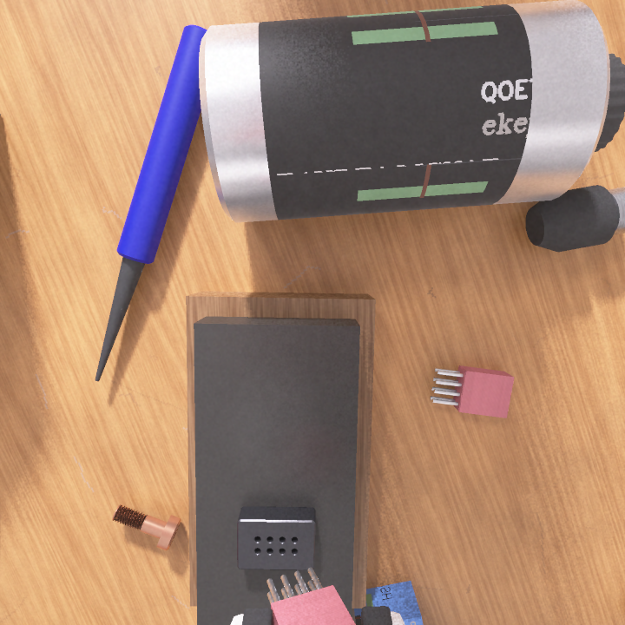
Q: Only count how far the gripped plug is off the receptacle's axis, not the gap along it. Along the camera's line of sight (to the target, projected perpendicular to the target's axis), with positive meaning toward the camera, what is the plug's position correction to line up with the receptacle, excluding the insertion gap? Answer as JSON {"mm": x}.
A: {"mm": -2.2}

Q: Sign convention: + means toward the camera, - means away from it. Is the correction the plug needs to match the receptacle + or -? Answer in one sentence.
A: The correction is -.

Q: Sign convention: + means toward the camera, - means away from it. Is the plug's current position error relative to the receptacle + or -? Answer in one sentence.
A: The error is +.

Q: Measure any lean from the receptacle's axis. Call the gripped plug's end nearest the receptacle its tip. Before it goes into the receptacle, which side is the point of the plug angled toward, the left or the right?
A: It's angled toward the left.

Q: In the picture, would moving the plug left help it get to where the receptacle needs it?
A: Yes
